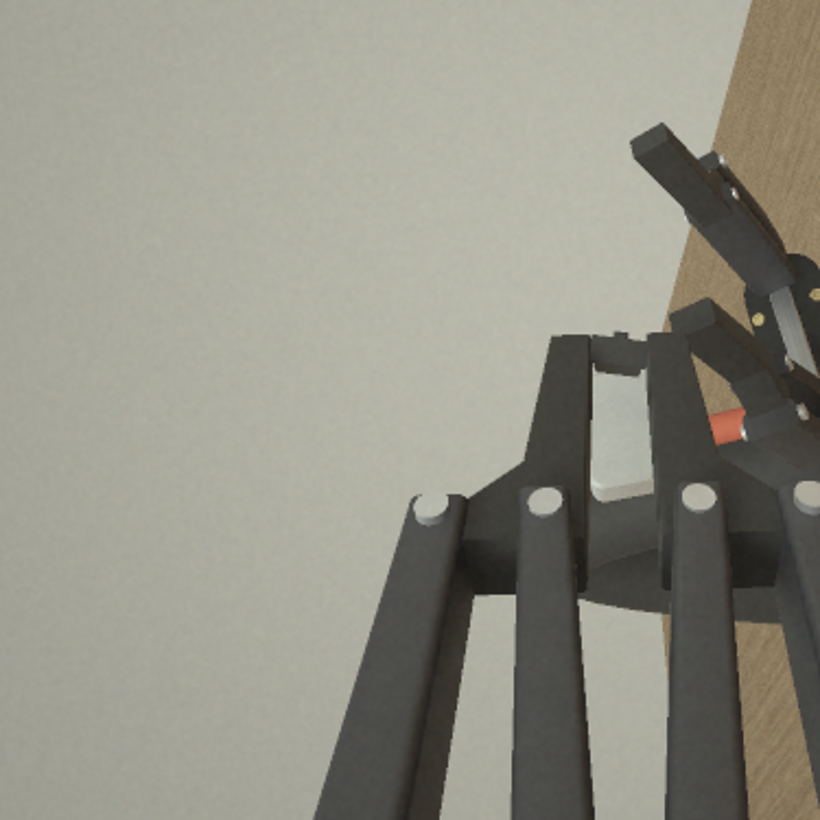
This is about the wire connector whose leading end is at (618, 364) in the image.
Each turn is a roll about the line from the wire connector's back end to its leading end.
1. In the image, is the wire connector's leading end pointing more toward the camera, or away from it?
Away
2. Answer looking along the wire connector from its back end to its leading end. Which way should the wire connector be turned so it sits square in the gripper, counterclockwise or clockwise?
Counterclockwise
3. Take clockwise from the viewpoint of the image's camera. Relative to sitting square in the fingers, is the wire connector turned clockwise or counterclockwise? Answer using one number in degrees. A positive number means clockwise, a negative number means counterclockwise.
+9
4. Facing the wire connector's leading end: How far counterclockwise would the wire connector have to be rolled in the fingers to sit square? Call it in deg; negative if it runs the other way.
-9
